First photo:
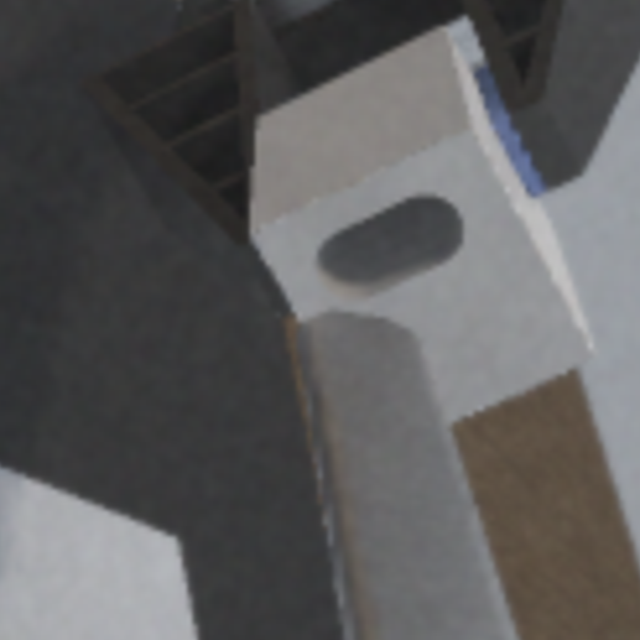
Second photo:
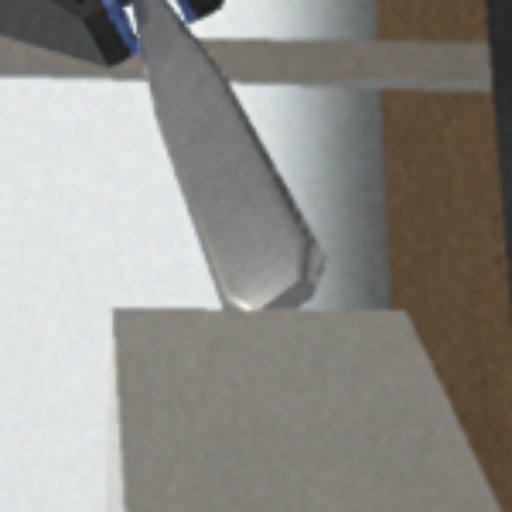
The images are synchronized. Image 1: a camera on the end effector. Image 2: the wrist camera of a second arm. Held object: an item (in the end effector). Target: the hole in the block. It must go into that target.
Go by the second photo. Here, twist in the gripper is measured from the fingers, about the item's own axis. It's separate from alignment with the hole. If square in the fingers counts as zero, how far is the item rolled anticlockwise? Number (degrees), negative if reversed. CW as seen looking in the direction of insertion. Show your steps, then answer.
Across its leading end, its midline runs from (254, 326) to (313, 283)
Square in the fingers, that would run from (251, 321) to (316, 288)
So it's rolled about 10° clockwise
Final answer: -10
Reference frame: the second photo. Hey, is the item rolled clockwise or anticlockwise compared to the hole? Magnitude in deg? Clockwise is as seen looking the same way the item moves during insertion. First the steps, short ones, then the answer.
Across its leading end, its midline runs from (254, 326) to (313, 283)
Matched to the hole, that would run from (247, 306) to (319, 304)
So it's rolled about 39° clockwise
Final answer: 39° clockwise
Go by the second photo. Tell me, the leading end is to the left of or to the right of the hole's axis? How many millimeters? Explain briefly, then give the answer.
Leading end at (283, 305), hole at (259, 386)
Gap along the axis ≈ 13.6 mm
Pushed straight in, it lands at (309, 390)
Its miss has a component of 46.9 px to the right
Scale that way ≈ 10.77 px/mm
Offset = 46.9 / 10.77 = 4.4 mm
Final answer: 4.4 mm right
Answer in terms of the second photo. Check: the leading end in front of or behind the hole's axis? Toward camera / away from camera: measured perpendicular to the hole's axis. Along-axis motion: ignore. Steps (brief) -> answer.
The second photo: leading end at (283, 305), hole at (259, 386)
The first photo: leading end at (356, 325), hole at (389, 248)
Let g be the gap along the axis, d the offset away from the second photo's camera, and s the offset to the right in the second photo
s ≈ 4.4 mm
In the second photo it looks 7.2 mm out along the axis: 0.62 g - 0.78 d + 0.02 s = 7.2
In the first photo it looks 7.4 mm out along the axis: 0.41 g + 0.91 d + 0.06 s = 7.4
Solving: g = 13.6 mm, d = 1.7 mm
Final answer: behind
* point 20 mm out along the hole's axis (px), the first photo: (399, 332)
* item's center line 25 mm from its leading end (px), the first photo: (386, 451)
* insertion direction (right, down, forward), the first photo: [0.06, -0.29, 0.96]
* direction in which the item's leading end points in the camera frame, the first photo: [-0.02, -0.28, 0.96]
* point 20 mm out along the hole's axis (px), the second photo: (230, 267)
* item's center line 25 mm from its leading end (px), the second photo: (233, 192)
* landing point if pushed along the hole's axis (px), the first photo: (352, 269)
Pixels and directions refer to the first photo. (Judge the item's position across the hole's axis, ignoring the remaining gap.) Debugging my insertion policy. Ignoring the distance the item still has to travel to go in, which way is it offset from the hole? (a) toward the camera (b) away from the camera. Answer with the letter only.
b
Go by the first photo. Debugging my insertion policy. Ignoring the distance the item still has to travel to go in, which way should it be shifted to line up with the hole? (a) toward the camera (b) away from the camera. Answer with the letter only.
a
